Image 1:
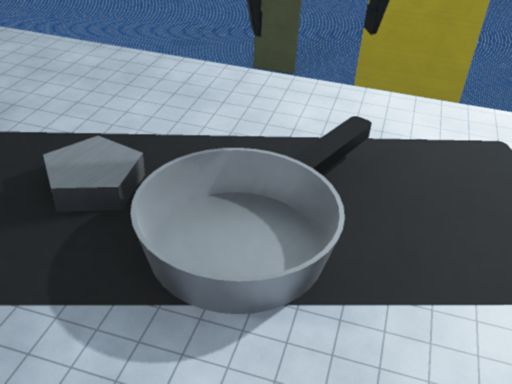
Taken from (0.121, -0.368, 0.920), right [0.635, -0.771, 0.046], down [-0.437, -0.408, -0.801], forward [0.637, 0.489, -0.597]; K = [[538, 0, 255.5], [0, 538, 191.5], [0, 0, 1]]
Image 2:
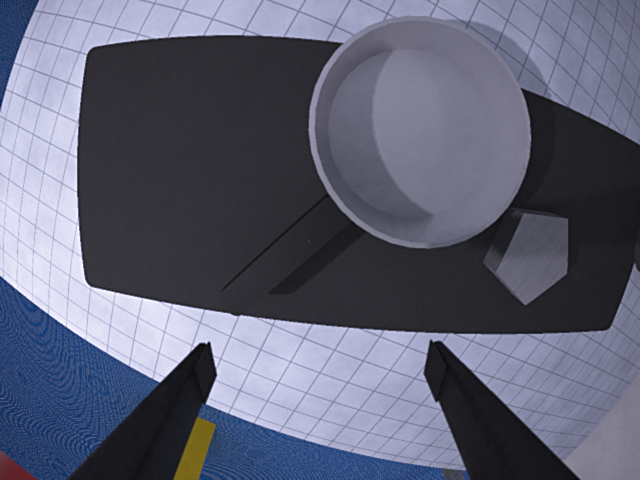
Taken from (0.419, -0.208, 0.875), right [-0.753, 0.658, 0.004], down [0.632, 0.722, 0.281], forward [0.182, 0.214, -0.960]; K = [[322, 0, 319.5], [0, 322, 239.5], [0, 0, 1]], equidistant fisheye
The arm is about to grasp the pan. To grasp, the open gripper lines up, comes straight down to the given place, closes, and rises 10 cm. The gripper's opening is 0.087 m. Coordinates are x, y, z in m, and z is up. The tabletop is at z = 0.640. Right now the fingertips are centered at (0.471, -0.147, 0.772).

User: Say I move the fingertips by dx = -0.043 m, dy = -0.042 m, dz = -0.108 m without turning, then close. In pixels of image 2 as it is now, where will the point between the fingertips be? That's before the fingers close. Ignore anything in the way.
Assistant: (326, 179)

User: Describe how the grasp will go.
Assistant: It swings in the fingers, since they grip too far from its center of mass.

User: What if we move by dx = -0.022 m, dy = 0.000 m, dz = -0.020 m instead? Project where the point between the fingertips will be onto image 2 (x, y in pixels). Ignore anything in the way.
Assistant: (359, 306)

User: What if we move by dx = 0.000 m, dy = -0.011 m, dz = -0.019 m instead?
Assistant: (303, 321)
